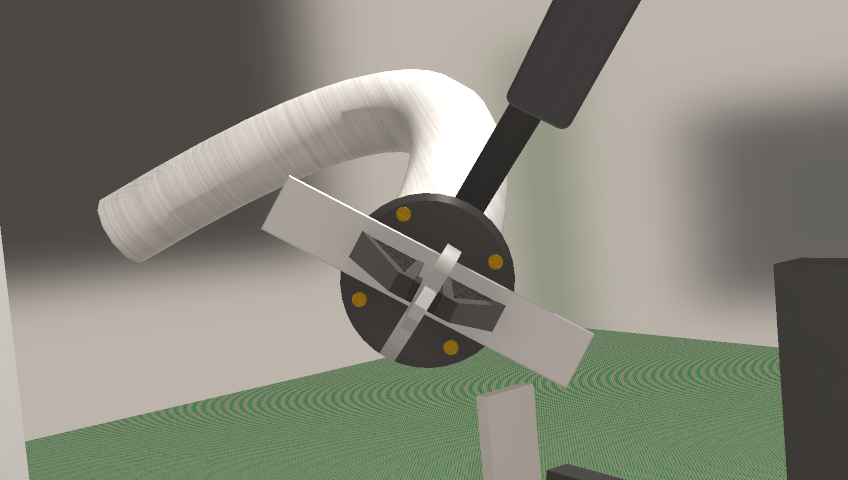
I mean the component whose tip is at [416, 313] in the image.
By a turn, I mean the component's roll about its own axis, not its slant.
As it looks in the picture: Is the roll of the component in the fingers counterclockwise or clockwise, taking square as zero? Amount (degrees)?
4 degrees clockwise

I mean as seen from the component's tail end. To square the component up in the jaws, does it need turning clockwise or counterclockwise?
Clockwise

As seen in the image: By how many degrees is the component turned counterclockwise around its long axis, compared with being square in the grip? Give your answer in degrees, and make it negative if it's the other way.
-4
